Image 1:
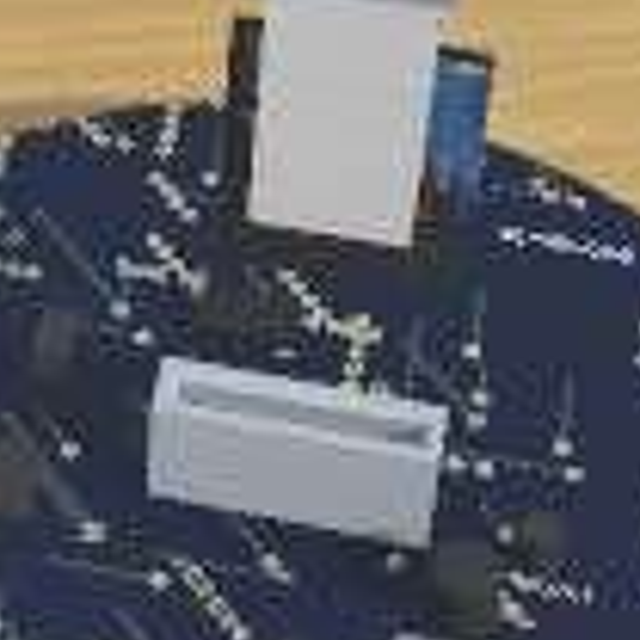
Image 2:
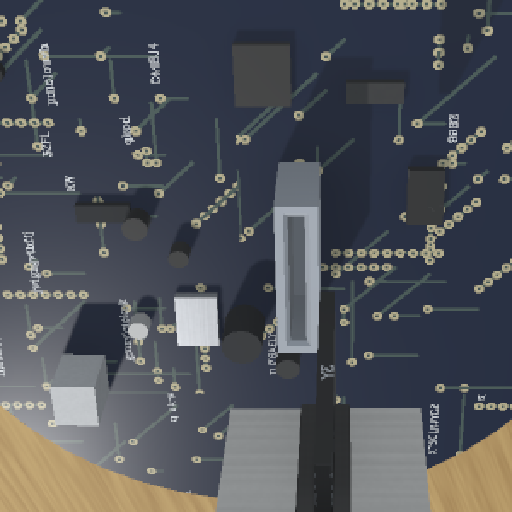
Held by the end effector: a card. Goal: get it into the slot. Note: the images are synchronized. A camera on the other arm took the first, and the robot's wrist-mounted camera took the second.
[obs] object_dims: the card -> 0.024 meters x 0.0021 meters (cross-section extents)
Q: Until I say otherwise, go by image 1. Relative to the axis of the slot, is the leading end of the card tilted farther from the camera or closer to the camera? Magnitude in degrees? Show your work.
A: Leading end at (337, 271)
10 mm back along its center line: (344, 202)
If it were straight, that would be at (344, 202)
The difference has a component of 0.0 px farther from the camera
At about 7.8 px/mm, that's 0.0 / 7.8 = 0.0 mm
Its tail end leans asin(0.0 / 10) = 0° that way
Final answer: 0 degrees

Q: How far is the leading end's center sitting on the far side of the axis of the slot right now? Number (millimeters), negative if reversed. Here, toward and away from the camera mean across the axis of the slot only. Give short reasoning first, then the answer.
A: Image 1: leading end at (337, 271), slot at (299, 408)
Image 2: leading end at (328, 356), slot at (297, 282)
Let g be the gap along the axis, d the offset away from image 1's camera, and s the offset to the right in image 1
s ≈ 2.2 mm
In image 1 it looks 13.6 mm out along the axis: 0.62 g + 0.78 d = 13.6
In image 2 it looks 5.4 mm across the axis (right is positive): 0.99 d + 0.14 s = 5.4
Solving: g = 15.5 mm, d = 5.1 mm
Final answer: 5.1

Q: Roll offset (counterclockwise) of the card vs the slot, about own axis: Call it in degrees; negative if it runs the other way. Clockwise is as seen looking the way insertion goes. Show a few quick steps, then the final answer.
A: Across its leading end, its midline runs from (215, 250) to (460, 292)
Matched to the slot, that would run from (216, 249) to (459, 293)
So it's rolled about 1° counterclockwise
Final answer: 1
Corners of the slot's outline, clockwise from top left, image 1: (181, 375), (424, 420), (420, 442), (176, 396)
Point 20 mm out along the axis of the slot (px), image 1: (313, 277)
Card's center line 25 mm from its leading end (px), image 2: (325, 493)
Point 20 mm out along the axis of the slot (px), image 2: (291, 368)
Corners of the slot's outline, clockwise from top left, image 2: (287, 217), (304, 217), (306, 343), (290, 343)
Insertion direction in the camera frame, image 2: [0.00, -0.40, 0.92]
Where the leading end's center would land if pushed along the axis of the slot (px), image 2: (329, 292)
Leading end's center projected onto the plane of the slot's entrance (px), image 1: (325, 371)
